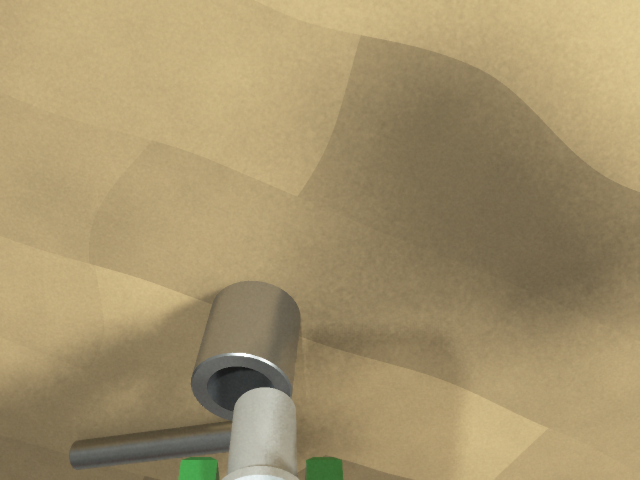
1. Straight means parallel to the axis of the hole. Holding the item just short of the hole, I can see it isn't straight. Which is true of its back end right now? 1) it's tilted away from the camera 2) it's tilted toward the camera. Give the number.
2
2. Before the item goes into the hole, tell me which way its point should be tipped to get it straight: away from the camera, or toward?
Toward
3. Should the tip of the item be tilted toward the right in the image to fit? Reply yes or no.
yes
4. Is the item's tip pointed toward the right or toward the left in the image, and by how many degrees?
Toward the left, 4°
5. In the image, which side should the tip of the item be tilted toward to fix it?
Right
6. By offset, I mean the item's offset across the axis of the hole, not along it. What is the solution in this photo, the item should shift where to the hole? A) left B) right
A
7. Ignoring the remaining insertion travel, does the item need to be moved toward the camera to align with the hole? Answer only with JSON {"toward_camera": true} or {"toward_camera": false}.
{"toward_camera": false}
